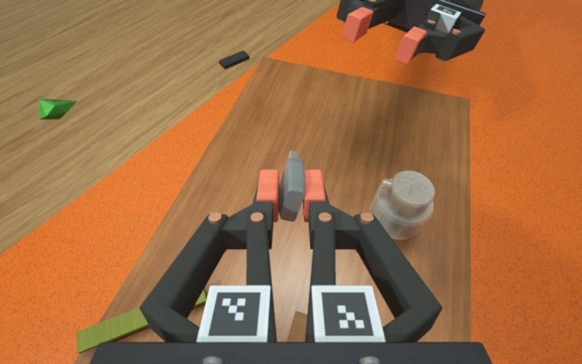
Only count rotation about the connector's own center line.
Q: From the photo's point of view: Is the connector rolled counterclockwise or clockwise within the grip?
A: Clockwise
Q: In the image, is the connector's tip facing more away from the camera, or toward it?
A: Away
